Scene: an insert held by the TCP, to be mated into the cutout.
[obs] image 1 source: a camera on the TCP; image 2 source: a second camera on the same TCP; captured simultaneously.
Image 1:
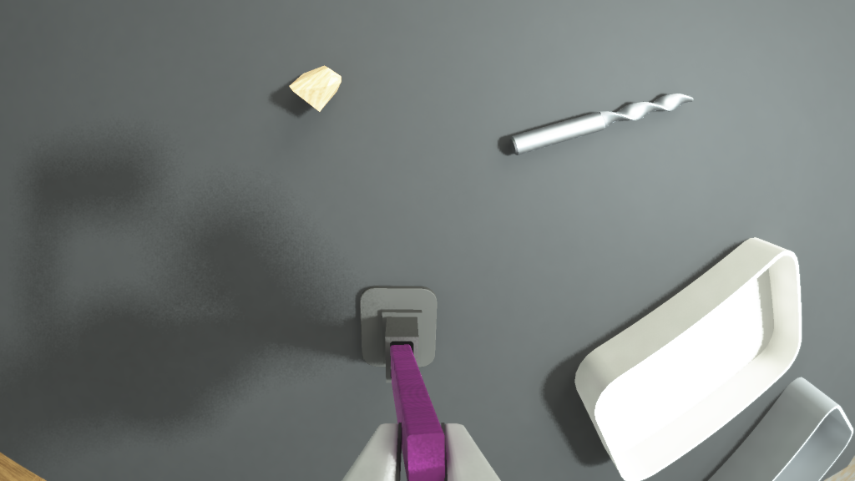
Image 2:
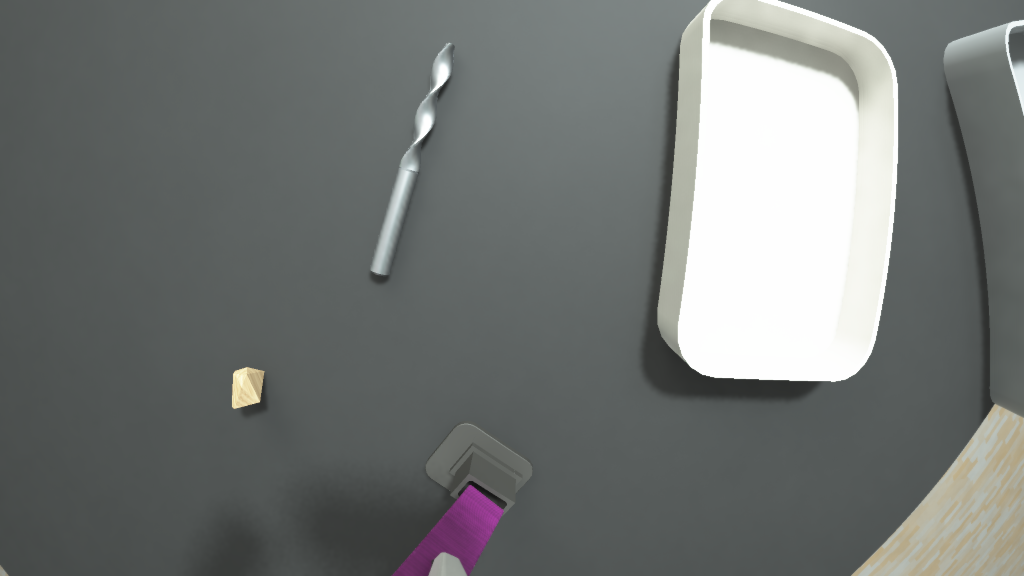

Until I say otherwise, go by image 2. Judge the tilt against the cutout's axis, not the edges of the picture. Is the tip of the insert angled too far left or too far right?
Too far right

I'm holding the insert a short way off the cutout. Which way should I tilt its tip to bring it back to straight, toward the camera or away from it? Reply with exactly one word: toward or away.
toward

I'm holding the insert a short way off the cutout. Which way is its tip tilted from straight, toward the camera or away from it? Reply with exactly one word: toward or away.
away

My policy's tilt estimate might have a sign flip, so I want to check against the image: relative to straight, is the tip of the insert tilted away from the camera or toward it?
The tip is tilted away from the camera.
